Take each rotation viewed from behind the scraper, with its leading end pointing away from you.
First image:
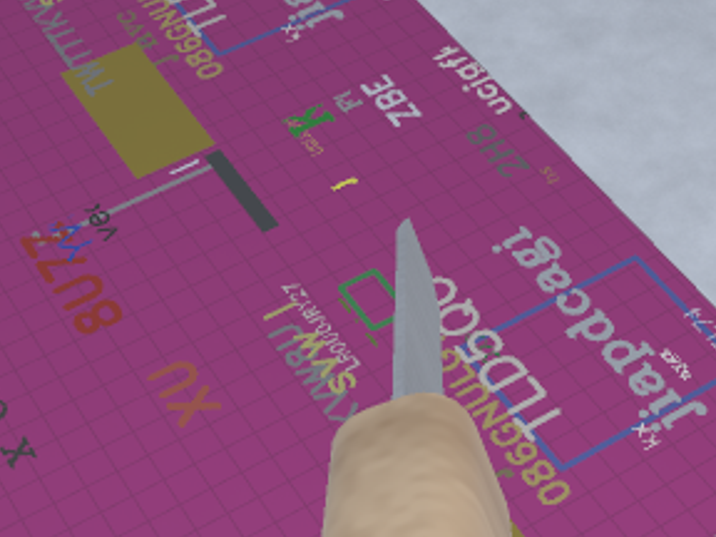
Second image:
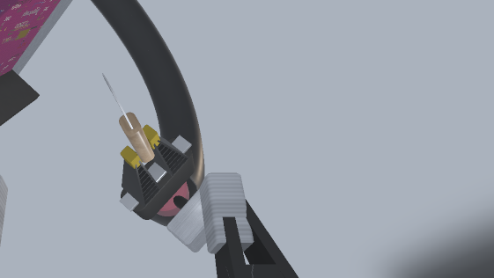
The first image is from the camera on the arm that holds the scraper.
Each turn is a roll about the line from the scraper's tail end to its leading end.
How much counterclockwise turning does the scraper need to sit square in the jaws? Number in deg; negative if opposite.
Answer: -20
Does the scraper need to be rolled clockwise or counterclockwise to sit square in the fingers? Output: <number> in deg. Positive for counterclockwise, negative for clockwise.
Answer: -20
